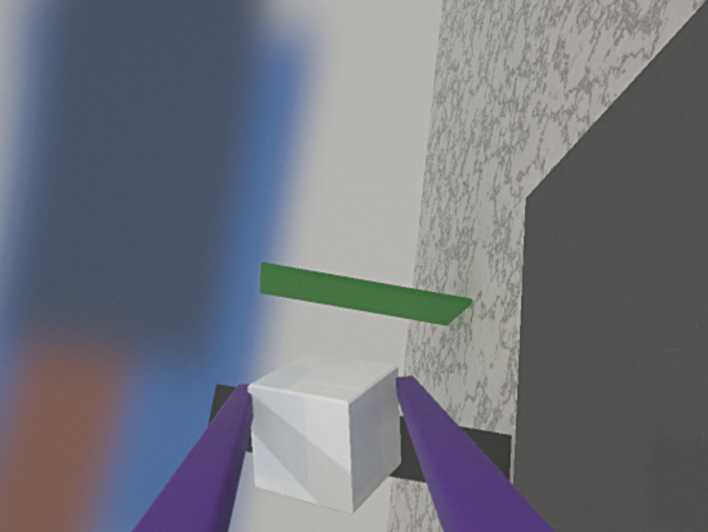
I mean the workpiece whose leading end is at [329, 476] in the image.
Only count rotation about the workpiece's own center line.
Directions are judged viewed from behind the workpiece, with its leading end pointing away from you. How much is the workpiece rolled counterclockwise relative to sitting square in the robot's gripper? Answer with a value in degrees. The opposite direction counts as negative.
-30.8

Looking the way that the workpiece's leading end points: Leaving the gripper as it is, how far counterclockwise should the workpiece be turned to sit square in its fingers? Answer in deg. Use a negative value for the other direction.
30.8
